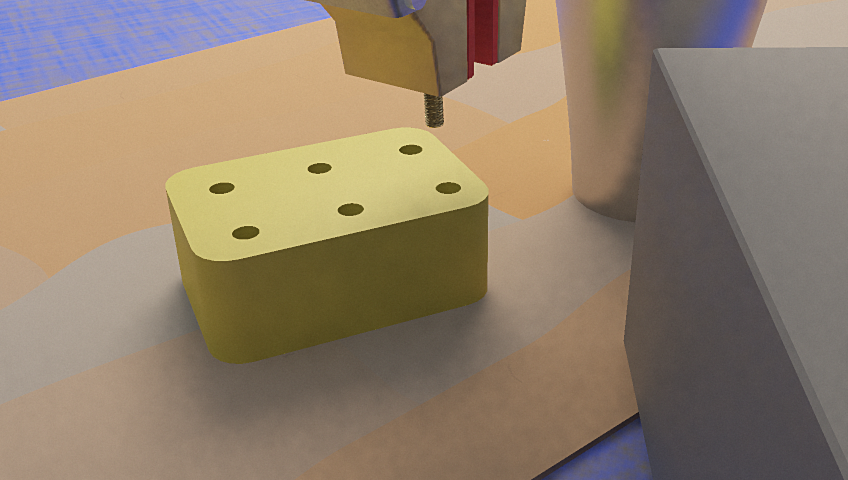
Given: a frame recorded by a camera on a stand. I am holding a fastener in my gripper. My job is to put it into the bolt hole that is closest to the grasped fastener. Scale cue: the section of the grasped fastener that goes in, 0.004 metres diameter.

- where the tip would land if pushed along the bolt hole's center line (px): [435, 177]
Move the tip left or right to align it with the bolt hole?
right
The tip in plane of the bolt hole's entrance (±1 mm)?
no
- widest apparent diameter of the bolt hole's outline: 26 px
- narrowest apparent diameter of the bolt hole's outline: 12 px
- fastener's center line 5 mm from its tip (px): [433, 101]
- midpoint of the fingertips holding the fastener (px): [435, 61]
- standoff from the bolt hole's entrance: 12 mm
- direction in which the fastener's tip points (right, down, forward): [0.06, 0.83, 0.55]
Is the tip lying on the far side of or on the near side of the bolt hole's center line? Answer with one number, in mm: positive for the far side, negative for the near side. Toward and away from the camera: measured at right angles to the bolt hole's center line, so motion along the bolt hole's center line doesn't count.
5
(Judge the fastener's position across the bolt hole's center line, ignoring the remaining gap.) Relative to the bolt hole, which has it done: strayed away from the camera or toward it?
away
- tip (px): [434, 124]
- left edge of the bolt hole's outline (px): [435, 188]
